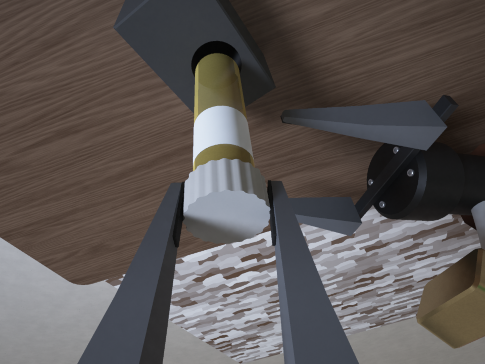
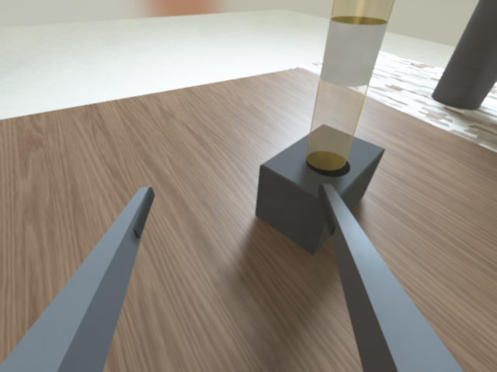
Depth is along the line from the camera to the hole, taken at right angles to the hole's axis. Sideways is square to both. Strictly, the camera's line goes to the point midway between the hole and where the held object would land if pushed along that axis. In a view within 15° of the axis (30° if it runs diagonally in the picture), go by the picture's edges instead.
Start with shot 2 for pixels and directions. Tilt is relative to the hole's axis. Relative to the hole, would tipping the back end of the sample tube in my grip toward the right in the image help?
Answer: Yes
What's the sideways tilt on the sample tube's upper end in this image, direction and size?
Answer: Left, 3°
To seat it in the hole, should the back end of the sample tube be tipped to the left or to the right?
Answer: right
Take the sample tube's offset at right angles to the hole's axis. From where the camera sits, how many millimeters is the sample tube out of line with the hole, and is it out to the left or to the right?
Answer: 2.2 mm, to the left
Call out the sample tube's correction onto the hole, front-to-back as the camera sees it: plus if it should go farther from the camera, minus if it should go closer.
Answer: +1.7 mm
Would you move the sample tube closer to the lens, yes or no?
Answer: No
